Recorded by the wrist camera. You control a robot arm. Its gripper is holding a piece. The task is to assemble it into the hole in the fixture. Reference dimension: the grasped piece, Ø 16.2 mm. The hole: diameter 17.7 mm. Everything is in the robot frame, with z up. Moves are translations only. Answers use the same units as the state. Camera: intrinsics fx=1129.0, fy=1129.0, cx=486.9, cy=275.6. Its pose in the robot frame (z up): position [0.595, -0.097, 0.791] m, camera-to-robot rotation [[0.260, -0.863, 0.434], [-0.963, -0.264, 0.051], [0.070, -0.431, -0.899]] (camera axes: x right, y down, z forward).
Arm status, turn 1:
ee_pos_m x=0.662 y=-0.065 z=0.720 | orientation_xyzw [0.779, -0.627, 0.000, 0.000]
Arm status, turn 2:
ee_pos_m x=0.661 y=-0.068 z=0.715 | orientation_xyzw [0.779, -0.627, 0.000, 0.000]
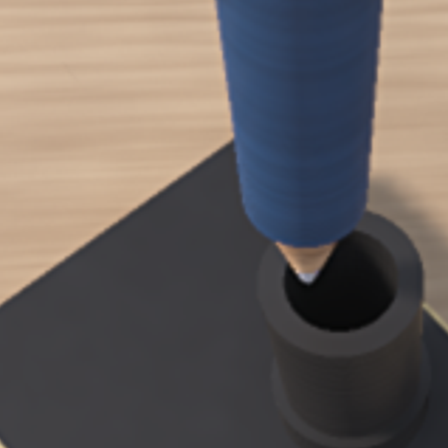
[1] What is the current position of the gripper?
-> x=0.661 y=-0.068 z=0.715

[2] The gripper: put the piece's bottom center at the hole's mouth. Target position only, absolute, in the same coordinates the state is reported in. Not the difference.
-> x=0.663 y=-0.073 z=0.713

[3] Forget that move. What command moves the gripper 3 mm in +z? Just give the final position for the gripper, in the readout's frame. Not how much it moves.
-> x=0.661 y=-0.068 z=0.718
